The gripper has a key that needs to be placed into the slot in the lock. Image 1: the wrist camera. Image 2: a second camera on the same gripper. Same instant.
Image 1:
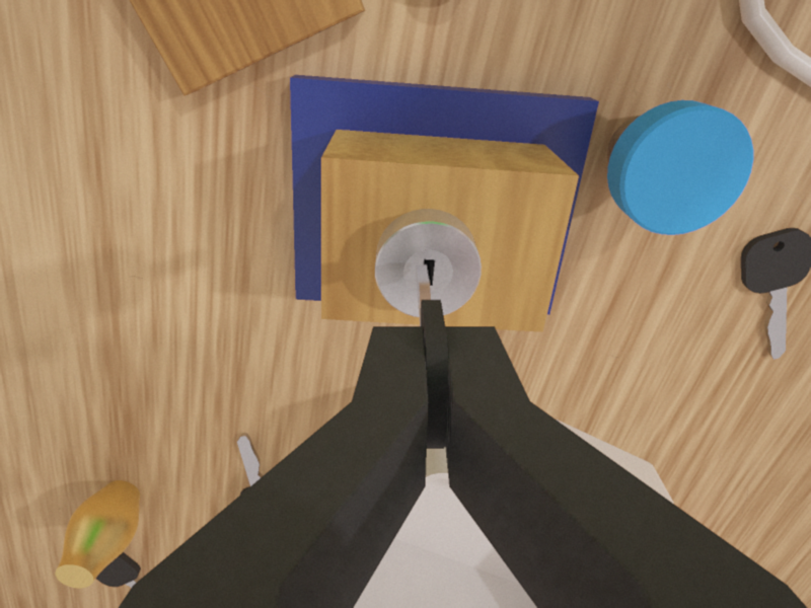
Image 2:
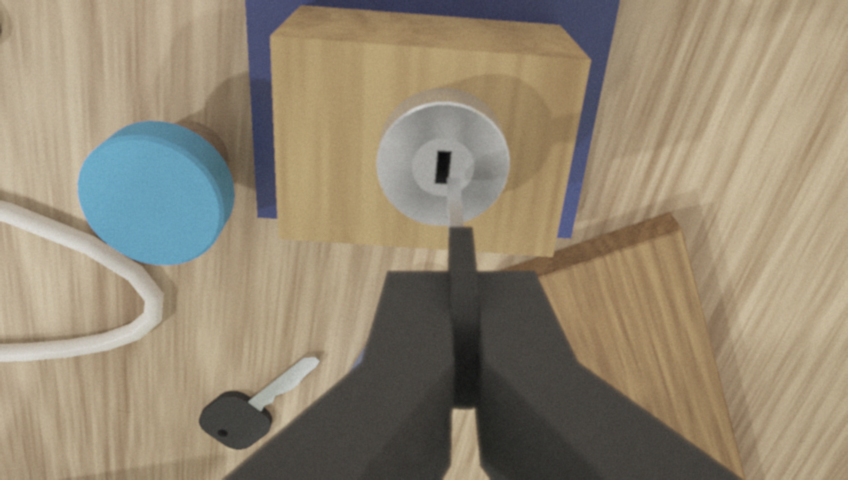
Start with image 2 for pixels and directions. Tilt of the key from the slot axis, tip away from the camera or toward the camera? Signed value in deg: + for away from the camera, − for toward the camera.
0

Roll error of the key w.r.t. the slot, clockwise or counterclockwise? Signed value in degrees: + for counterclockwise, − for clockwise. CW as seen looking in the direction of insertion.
4

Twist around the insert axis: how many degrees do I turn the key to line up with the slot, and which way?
4°, clockwise

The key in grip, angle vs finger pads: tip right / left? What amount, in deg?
Right, 1°

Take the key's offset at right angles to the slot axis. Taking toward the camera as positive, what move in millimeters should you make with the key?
3.0 mm

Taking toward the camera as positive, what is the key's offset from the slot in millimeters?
-3.0 mm
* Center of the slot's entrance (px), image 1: (428, 272)
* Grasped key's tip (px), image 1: (421, 268)
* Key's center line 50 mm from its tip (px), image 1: (433, 389)
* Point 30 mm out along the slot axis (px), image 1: (434, 332)
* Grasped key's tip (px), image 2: (453, 187)
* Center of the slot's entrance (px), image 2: (443, 167)
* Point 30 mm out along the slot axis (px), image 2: (446, 236)
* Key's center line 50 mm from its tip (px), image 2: (461, 337)
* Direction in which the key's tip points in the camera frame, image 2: [0.02, -0.49, 0.87]
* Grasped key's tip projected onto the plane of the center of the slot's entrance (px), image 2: (452, 180)
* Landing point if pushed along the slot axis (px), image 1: (420, 262)

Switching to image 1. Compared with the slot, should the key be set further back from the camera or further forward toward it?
Further back
